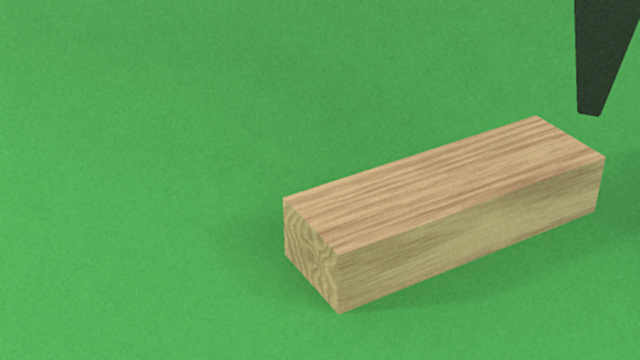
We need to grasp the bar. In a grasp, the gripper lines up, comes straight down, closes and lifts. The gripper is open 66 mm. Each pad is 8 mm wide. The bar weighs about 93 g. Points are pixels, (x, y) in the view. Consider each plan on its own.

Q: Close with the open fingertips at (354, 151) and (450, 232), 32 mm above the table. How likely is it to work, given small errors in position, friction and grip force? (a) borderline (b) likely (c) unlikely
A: c

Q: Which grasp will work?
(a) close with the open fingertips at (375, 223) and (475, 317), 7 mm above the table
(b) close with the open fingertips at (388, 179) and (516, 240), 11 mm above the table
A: (b)

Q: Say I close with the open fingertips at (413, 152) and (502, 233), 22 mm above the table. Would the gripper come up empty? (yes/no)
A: no

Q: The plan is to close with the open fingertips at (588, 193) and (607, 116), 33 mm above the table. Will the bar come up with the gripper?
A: No.

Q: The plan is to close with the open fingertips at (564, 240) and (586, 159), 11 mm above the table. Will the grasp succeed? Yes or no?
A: No

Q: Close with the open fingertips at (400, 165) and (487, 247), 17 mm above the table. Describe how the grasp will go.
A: It's held firmly, and lifts cleanly.

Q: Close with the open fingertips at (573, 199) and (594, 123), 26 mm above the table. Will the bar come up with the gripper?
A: No

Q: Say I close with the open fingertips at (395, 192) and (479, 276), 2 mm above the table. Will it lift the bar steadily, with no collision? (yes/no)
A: yes

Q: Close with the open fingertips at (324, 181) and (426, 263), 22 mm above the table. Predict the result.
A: It's held firmly, and lifts cleanly.

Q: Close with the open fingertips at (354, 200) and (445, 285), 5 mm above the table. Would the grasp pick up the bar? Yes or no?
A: Yes
